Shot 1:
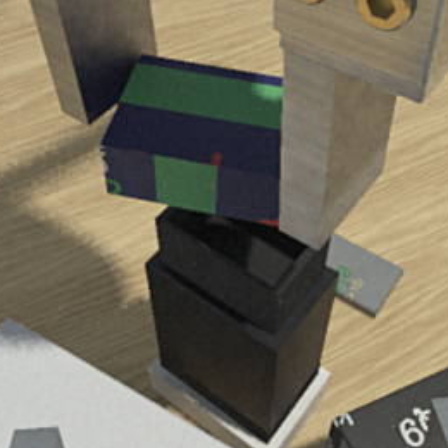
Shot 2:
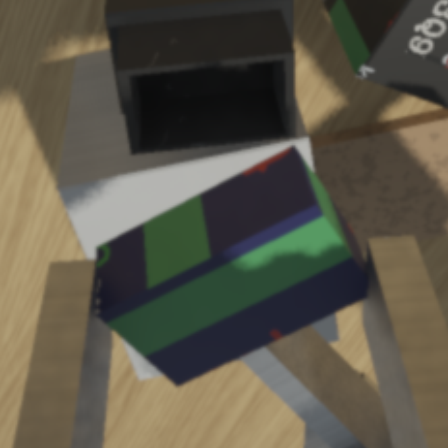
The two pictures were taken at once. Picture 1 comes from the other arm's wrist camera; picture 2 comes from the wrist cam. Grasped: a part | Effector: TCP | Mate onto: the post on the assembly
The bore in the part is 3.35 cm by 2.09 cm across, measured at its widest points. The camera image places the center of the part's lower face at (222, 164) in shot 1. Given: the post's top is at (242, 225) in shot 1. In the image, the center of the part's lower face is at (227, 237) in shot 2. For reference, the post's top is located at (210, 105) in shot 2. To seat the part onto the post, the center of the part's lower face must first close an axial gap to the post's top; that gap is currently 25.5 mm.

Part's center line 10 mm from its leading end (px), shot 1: (224, 125)
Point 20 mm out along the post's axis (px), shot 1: (243, 161)
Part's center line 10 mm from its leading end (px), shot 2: (237, 288)

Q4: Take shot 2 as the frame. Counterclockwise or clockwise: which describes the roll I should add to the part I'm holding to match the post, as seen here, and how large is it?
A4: Clockwise, 25°.

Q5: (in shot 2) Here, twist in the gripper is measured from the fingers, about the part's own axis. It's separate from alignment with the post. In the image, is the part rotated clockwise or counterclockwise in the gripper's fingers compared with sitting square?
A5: counterclockwise

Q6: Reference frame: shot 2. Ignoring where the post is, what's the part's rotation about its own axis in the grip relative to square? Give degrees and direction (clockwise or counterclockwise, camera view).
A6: 25° counterclockwise

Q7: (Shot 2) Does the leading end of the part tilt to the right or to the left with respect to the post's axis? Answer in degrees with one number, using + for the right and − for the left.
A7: -3

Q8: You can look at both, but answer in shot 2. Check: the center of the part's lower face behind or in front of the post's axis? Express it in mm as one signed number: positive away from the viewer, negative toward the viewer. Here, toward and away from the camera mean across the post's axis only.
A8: +7
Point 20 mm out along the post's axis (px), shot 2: (220, 181)
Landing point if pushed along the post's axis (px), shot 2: (214, 134)
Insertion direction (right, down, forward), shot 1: [0.01, 0.66, 0.75]
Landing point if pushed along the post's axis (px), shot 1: (223, 247)
